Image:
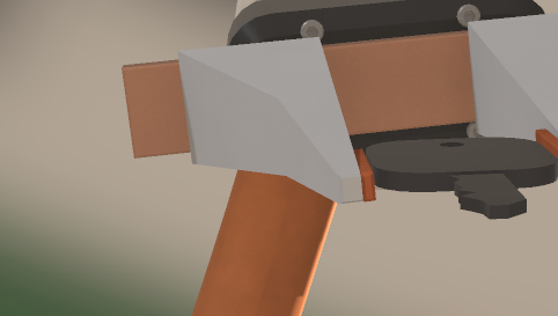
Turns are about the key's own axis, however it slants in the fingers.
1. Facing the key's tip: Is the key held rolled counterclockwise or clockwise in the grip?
clockwise
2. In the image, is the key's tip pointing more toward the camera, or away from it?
toward
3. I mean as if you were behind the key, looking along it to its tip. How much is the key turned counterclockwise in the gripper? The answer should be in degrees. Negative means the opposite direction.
+4
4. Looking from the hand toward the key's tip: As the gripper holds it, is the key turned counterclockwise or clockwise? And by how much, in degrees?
counterclockwise, 4 degrees
